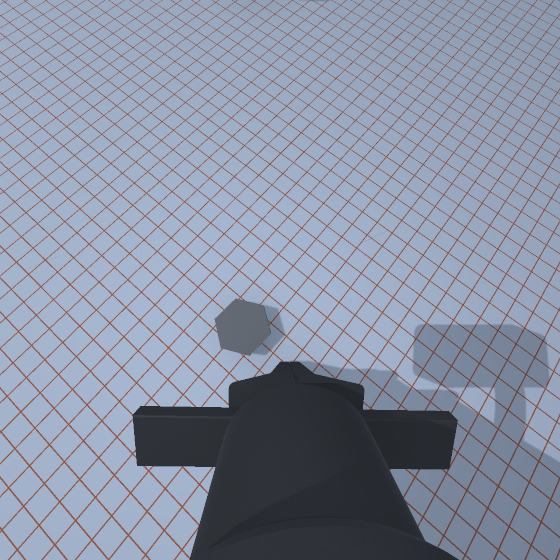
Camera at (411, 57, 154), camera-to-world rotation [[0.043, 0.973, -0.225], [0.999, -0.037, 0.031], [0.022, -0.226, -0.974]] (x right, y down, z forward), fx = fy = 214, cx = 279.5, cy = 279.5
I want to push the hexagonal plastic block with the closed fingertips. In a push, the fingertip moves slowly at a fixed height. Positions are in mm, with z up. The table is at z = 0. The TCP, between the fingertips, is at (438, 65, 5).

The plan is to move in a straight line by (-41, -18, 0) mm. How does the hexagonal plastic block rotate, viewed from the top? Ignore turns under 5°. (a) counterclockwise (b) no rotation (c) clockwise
a
